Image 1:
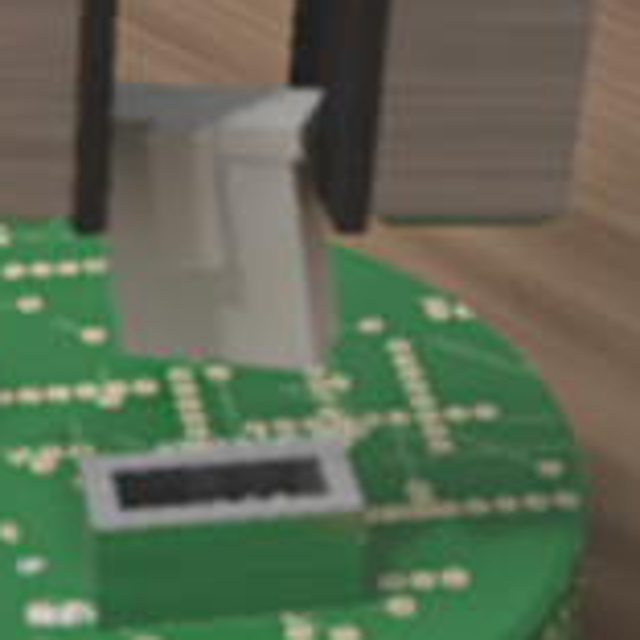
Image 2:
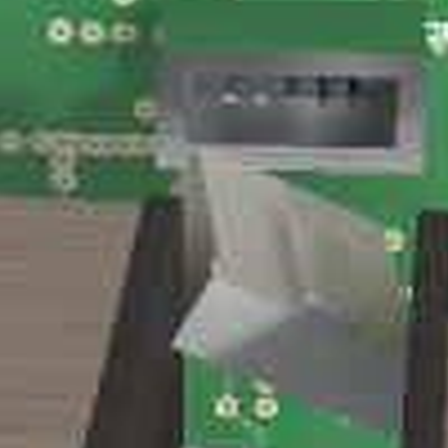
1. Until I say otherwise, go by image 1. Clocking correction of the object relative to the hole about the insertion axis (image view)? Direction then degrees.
CCW 28.6 deg

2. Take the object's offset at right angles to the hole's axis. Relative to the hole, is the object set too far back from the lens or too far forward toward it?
Too far back from the lens, 3 mm.

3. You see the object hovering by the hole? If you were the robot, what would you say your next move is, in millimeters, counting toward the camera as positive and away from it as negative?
+3 mm

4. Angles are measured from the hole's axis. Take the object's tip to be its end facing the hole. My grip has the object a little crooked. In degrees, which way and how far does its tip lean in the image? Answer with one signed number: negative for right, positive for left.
-7.0°

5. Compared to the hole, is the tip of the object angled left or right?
Right.

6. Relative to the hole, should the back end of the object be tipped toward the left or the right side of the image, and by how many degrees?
Toward the right side, 7.0 degrees

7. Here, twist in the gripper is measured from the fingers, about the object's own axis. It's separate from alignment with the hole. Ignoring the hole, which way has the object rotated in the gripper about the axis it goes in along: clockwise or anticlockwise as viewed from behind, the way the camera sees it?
clockwise

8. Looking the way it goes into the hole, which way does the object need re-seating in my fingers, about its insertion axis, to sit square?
Counterclockwise
